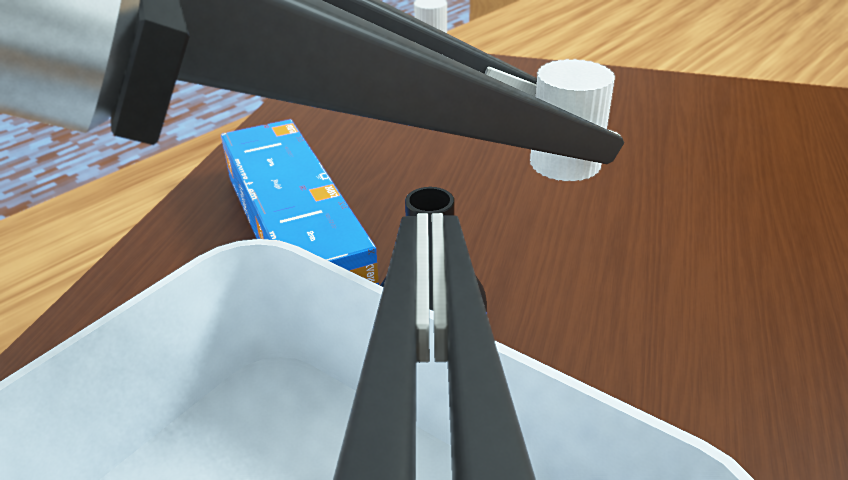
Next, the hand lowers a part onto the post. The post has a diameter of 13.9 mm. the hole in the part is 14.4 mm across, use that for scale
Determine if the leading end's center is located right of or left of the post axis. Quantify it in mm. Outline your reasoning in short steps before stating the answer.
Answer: Leading end at [565, 162], post at [429, 199]
Gap along the axis ≈ 8.7 mm
Pushed straight on, it lands at [562, 189]
Its miss has a component of 131.8 px right
Scale that way ≈ 3.59 px/mm
Offset = 131.8 / 3.59 = 36.7 mm
So: Right, 36.7 mm
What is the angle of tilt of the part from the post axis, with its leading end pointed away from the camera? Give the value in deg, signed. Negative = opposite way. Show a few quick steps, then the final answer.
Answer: If it were straight, the part would be seen about 60° from end-on
It's seen about 60° from end-on
Its top leans 60 - 60 = 0°
So: 0
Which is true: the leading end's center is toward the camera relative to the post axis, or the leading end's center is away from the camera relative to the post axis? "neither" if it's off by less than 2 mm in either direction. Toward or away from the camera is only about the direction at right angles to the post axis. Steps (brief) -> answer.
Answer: Leading end at [565, 162], post at [429, 199]
Gap along the axis ≈ 8.7 mm
Pushed straight on, it lands at [562, 189]
Its miss has a component of 15.8 px away from the camera
Scale that way ≈ 1.94 px/mm
Offset = 15.8 / 1.94 = 8.1 mm
So: Away
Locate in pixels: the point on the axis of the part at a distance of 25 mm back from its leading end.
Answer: [575, 76]
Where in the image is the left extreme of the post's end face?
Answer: [405, 198]
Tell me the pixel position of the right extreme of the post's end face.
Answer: [454, 200]
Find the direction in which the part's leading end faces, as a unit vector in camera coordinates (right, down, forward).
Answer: [0.01, 0.79, 0.61]
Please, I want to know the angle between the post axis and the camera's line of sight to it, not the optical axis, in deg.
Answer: 57°
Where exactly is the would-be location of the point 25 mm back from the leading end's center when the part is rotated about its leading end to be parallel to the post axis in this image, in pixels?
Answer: [575, 76]
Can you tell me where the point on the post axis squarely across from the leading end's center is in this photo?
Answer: [429, 172]
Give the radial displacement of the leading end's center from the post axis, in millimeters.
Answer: 37.6 mm
